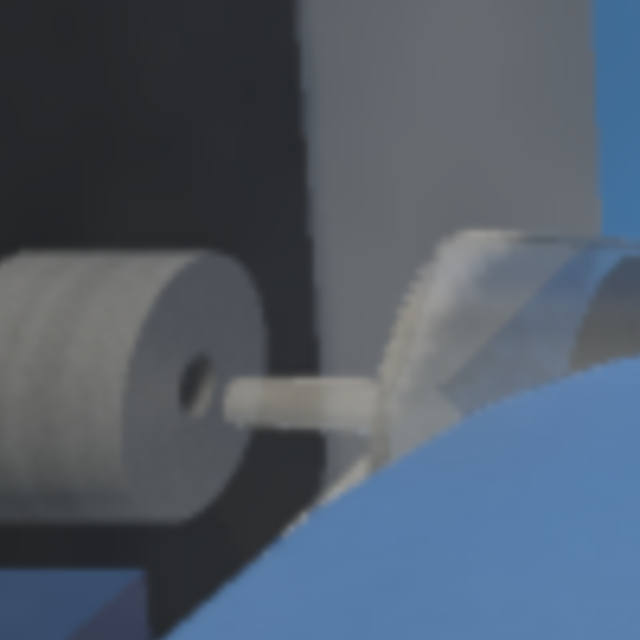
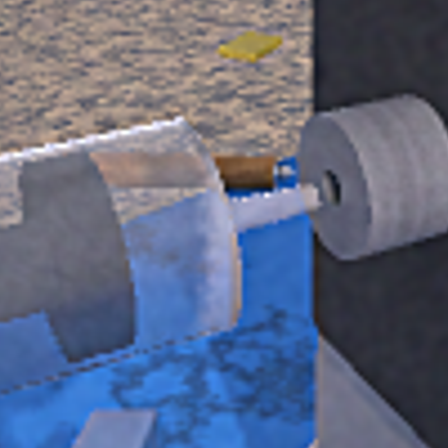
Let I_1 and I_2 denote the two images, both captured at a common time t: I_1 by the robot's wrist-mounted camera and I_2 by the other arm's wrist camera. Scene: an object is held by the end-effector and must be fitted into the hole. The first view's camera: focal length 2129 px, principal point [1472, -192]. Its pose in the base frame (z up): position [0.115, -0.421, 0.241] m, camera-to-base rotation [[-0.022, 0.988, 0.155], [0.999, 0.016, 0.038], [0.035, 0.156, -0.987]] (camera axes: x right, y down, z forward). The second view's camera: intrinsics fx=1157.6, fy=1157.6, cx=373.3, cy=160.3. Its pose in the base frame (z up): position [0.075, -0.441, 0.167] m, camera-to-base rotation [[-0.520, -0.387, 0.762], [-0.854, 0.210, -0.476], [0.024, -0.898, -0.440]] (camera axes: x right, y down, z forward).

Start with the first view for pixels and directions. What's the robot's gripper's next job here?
Tilt the object's rear end 2° up in the image and 3° toward the camera, pivoting on its tip. Shift the object 0.9 mm up in the image and 2.2 mm toward the camera. Then slide it straight in.
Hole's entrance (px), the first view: [197, 385]
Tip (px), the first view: [233, 400]
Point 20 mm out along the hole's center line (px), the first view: [508, 387]
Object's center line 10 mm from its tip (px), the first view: [389, 407]
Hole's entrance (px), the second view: [332, 187]
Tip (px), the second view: [313, 196]
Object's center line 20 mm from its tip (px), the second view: [143, 239]
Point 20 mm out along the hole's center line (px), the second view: [164, 230]
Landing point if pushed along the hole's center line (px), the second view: [324, 193]
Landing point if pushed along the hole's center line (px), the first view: [212, 400]
